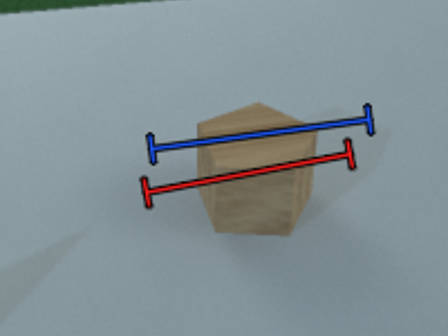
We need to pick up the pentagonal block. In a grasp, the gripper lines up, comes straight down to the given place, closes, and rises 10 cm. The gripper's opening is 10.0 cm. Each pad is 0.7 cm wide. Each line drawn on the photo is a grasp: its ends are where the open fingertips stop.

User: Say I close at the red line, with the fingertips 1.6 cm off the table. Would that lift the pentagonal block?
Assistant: Yes.
